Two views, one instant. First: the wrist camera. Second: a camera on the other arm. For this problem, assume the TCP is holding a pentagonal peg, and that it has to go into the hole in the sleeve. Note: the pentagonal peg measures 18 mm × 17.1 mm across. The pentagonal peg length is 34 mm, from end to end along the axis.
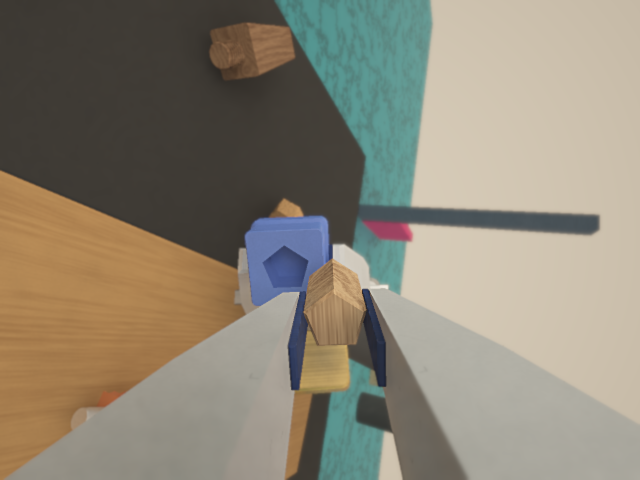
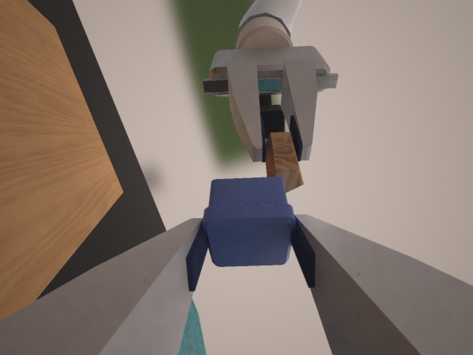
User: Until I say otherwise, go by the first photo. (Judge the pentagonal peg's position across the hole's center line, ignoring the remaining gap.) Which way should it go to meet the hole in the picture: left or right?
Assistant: Left
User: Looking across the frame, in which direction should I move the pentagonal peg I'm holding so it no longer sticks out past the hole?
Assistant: To the left.
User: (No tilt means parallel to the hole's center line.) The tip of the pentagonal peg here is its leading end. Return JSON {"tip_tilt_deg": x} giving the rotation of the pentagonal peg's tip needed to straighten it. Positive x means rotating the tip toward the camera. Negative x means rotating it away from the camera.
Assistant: {"tip_tilt_deg": 2}
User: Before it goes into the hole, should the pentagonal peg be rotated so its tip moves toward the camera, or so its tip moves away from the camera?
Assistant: It should be rotated so its tip moves toward the camera.
